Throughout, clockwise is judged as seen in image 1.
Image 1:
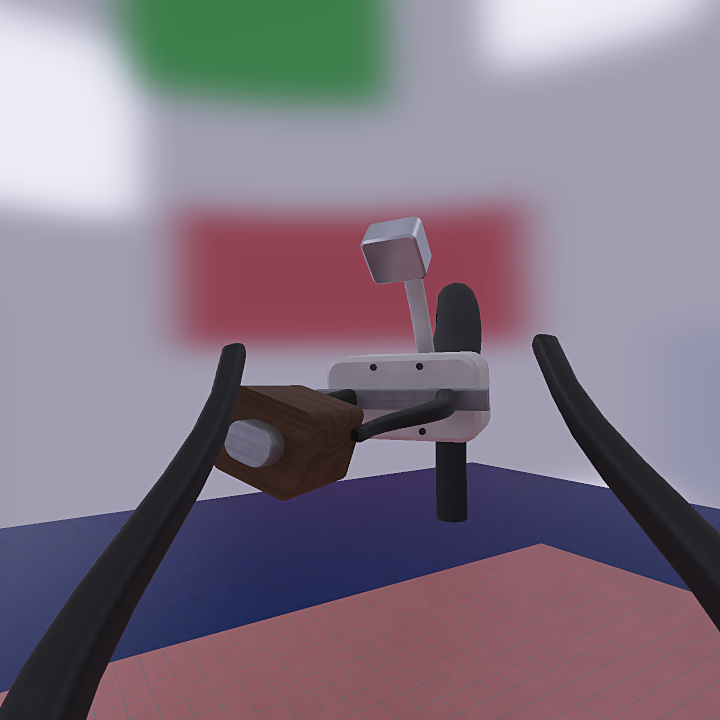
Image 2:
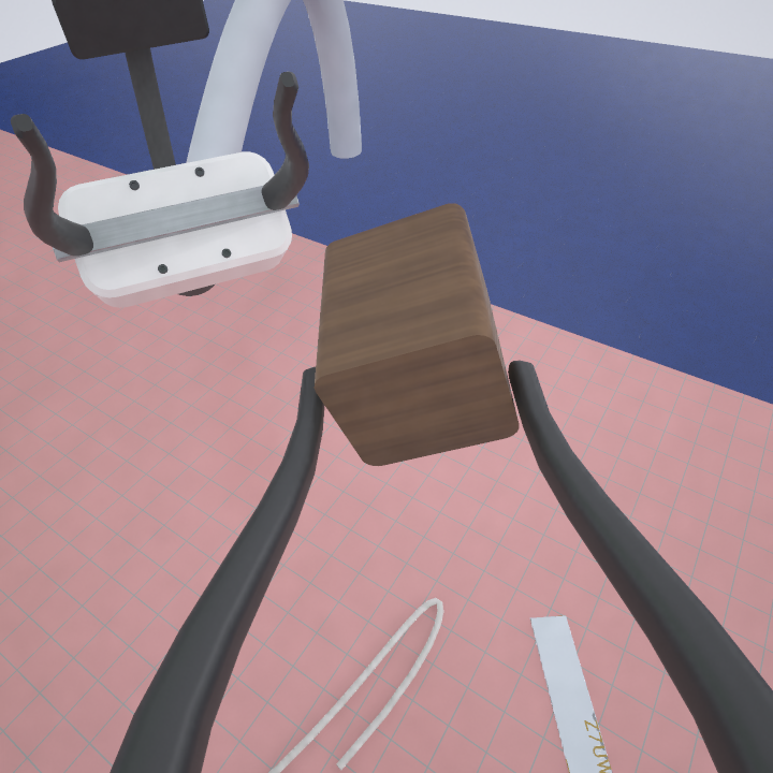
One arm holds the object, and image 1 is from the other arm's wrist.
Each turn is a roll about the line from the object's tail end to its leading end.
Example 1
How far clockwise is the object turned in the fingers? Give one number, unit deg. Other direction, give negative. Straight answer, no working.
+19
